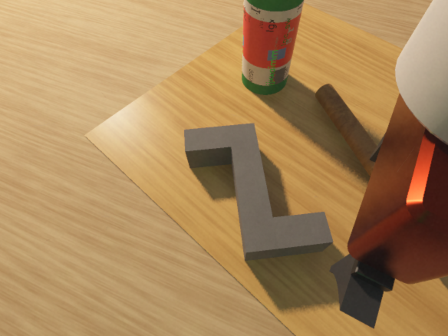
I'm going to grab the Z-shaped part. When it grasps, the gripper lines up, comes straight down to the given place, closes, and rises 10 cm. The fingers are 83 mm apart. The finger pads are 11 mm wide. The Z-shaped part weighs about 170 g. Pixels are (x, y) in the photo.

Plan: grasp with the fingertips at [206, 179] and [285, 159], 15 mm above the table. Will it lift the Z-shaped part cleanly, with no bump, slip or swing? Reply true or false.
true
